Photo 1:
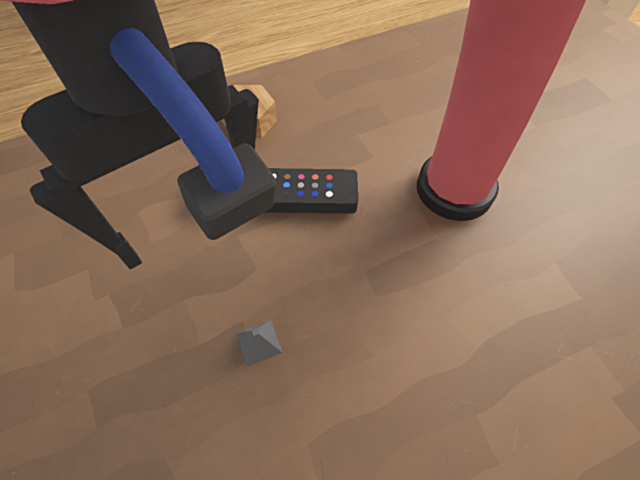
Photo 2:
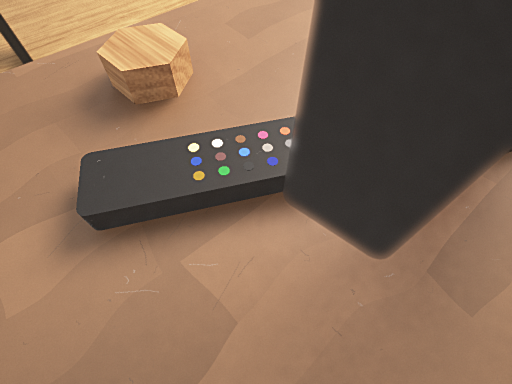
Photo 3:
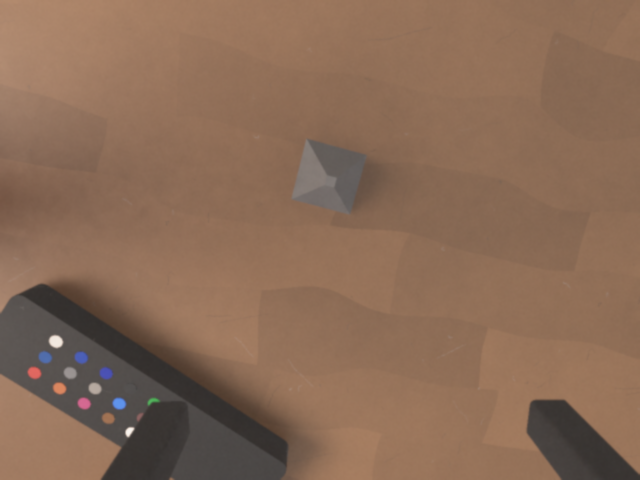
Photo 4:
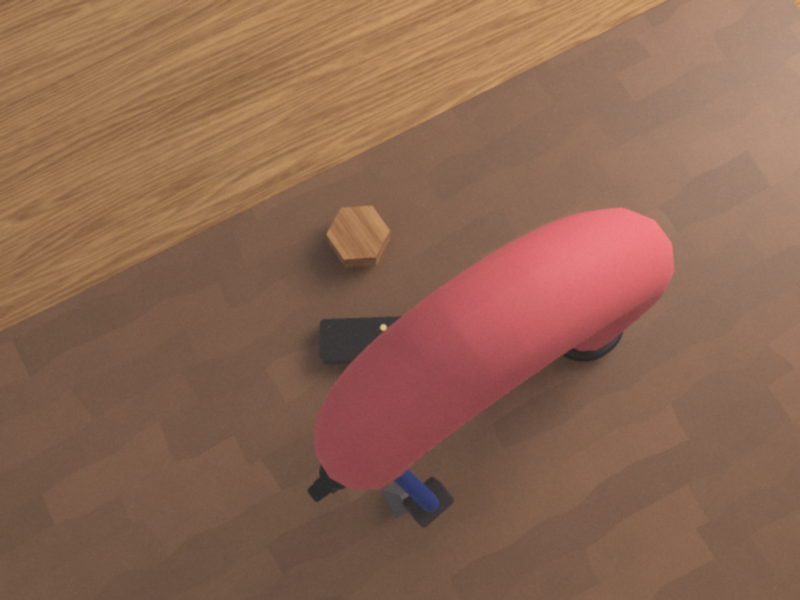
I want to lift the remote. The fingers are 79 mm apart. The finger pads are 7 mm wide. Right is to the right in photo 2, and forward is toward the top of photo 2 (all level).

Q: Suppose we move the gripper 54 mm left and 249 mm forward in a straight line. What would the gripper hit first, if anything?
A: Nothing
